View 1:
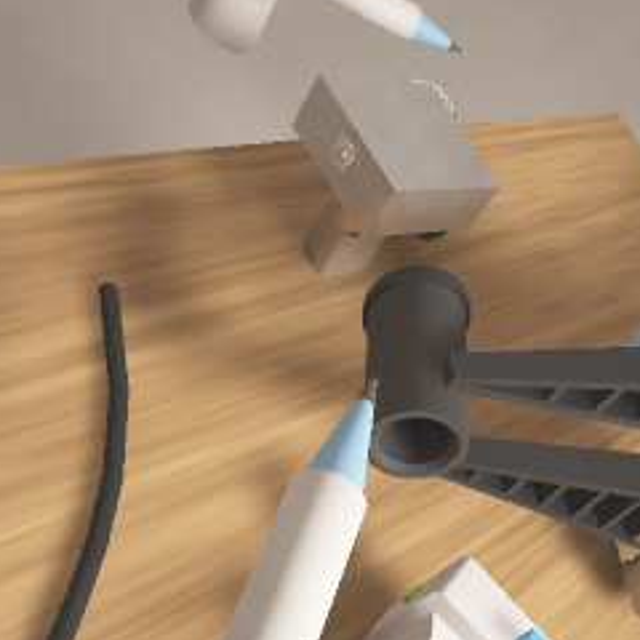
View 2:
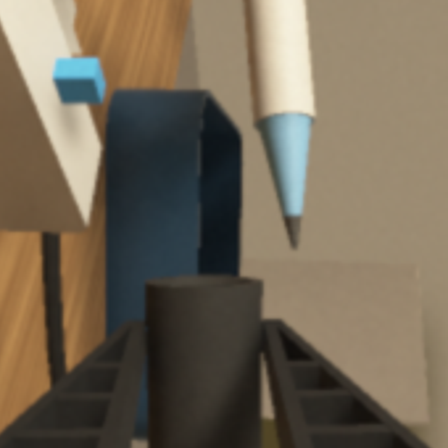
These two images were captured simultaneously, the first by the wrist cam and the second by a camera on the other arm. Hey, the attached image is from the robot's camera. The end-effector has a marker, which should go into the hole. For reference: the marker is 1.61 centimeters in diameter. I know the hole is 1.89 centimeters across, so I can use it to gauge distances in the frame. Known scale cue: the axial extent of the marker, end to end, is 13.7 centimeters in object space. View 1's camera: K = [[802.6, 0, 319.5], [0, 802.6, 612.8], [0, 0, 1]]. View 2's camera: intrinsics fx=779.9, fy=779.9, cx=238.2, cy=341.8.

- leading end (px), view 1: x=373, y=379
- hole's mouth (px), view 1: x=415, y=446
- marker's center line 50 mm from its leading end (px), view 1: x=300, y=565
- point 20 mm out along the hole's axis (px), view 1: x=414, y=512
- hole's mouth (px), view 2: x=203, y=281
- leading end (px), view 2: x=294, y=248
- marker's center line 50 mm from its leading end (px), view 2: x=278, y=59
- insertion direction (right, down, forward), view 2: [0.00, 0.98, 0.18]
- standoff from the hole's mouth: 6.1 mm
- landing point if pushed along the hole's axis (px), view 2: x=294, y=271
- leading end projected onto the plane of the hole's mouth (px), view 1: x=374, y=358
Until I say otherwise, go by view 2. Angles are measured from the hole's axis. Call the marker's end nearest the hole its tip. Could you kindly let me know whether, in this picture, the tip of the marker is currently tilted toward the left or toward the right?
The tip is tilted toward the right.
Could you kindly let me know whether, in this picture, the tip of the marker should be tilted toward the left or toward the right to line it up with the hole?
The tip should be tilted toward the left.
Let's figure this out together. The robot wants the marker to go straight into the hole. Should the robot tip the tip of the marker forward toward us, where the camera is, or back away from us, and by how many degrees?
Back away from us, 14 degrees.
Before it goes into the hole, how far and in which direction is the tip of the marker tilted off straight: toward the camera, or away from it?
14° toward the camera
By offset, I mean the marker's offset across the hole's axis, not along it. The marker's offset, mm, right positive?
22.1 mm
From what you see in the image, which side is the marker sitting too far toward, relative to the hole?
The right
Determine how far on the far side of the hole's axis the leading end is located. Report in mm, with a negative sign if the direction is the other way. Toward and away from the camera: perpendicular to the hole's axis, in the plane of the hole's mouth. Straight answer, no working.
23.7
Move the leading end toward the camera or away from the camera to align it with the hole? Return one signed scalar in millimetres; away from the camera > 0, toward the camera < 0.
-23.7
